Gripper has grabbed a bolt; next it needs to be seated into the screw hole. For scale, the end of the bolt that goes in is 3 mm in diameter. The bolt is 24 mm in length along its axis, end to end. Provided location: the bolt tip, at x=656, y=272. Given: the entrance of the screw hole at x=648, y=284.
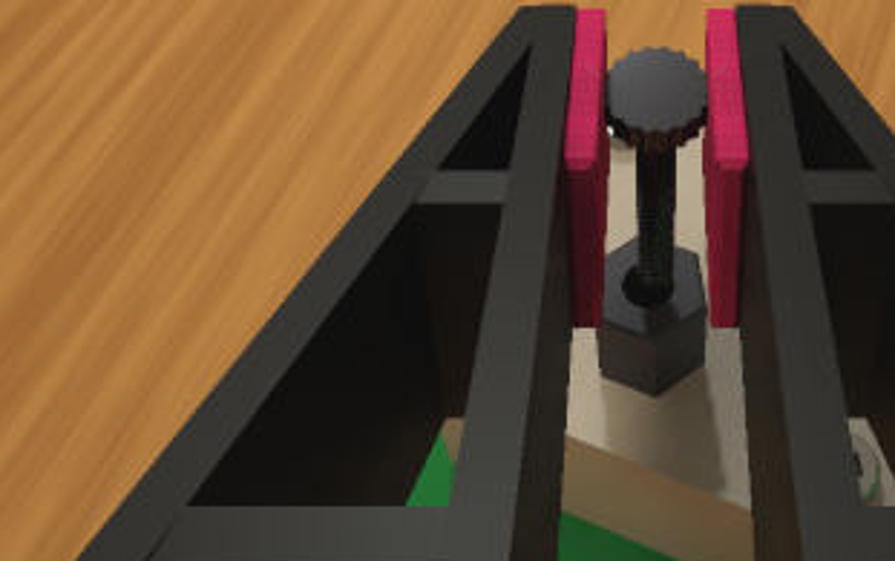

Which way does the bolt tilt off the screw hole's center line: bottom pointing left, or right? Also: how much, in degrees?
0 degrees
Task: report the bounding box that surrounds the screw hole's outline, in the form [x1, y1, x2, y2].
[622, 261, 674, 308]
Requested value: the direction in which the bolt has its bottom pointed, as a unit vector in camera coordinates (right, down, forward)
[0.00, 0.65, 0.76]
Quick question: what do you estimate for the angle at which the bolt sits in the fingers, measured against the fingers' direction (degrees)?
74 degrees
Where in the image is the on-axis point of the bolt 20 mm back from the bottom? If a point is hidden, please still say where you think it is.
x=656, y=127
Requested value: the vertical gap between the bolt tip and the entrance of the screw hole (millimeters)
2.2 mm
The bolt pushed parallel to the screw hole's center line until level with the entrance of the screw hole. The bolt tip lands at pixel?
x=656, y=286
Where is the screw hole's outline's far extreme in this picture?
x=648, y=261
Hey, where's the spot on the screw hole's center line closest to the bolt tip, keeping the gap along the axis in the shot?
x=648, y=271
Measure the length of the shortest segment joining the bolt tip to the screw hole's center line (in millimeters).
0.6 mm
